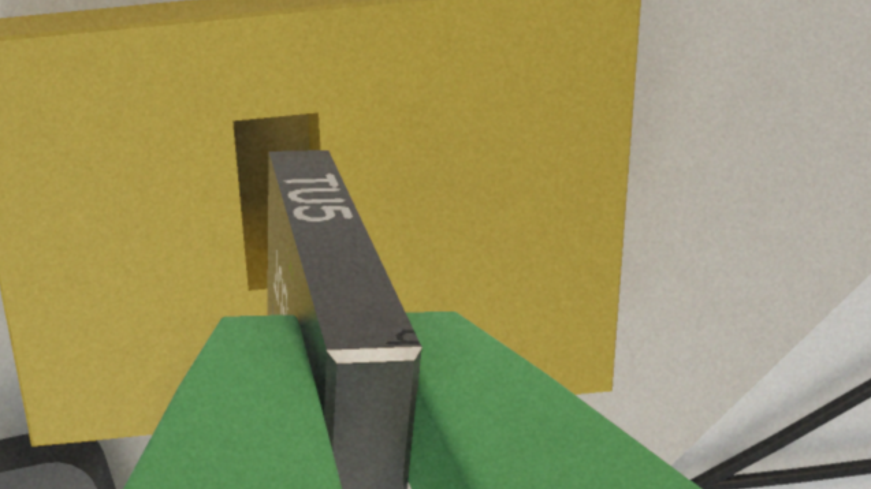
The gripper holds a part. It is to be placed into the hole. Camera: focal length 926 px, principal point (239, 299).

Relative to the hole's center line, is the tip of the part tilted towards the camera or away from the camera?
towards

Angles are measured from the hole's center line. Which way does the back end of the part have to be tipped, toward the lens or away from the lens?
Toward the lens

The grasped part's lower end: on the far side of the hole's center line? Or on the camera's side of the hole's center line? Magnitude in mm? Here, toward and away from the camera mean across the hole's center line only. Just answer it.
camera's side, 5.5 mm

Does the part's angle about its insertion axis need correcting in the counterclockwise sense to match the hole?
Yes.

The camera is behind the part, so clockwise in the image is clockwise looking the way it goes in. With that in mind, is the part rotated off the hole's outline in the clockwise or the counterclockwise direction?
It's rotated off in the clockwise direction.

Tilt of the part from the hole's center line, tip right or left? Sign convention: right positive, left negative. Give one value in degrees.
-0.5

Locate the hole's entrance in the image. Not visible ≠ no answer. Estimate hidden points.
(282, 204)

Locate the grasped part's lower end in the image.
(295, 234)

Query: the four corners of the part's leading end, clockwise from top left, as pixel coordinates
(273, 155), (321, 153), (316, 306), (272, 308)

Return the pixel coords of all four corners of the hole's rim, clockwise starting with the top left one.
(232, 120), (318, 112), (328, 283), (248, 290)

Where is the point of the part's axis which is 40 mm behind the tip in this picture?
(351, 418)

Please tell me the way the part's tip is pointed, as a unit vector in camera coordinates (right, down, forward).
[-0.07, -0.46, 0.88]

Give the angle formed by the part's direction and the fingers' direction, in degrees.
5.5°

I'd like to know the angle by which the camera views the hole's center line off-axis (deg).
17.2°

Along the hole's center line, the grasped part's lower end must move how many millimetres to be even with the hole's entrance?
31.2 mm

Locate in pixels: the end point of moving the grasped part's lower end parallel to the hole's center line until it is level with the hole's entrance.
(278, 170)
